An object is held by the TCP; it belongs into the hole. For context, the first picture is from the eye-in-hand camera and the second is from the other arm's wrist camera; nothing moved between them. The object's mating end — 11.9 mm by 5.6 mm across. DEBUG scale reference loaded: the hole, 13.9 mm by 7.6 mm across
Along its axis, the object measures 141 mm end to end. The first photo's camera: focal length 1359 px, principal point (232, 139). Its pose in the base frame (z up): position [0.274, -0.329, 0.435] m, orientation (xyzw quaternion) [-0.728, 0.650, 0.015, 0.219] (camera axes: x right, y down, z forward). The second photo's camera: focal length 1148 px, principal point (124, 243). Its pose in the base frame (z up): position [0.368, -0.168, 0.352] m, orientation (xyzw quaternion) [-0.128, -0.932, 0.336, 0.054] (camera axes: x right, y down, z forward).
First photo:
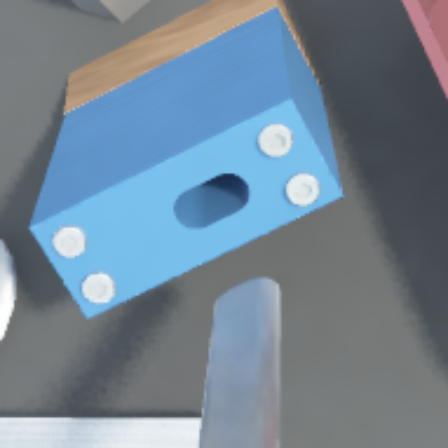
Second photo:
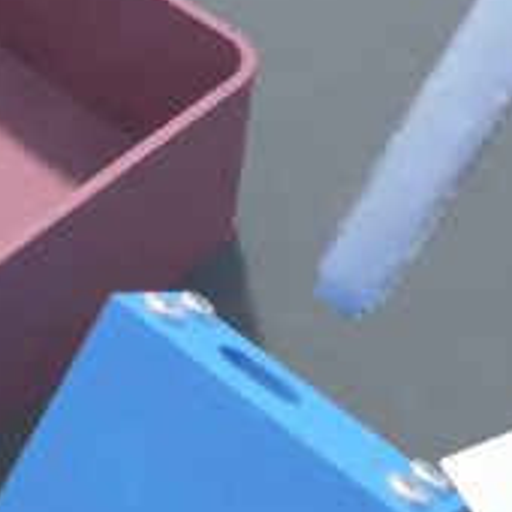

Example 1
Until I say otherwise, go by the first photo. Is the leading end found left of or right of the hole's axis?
Right
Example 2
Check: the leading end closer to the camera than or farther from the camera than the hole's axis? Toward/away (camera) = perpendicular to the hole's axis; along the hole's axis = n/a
Farther
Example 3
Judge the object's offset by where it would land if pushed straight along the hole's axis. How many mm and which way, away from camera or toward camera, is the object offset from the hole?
11.7 mm away from the camera.
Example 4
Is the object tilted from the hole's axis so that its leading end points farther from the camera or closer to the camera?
Farther
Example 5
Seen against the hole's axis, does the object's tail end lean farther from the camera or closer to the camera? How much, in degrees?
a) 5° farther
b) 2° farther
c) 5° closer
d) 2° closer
d
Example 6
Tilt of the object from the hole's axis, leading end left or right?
Right
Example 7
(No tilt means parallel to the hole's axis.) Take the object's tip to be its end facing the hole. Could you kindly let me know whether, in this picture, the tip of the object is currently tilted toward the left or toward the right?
The tip is tilted toward the right.
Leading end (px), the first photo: (248, 290)
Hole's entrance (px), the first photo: (211, 201)
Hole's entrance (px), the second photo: (260, 374)
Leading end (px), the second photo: (334, 304)
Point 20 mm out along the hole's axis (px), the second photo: (336, 250)
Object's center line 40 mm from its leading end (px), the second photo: (490, 59)
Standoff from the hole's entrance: 11.1 mm
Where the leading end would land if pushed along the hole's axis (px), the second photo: (295, 367)
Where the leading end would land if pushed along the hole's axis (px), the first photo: (247, 262)
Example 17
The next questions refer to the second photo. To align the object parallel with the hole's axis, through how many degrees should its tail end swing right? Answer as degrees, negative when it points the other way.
-1
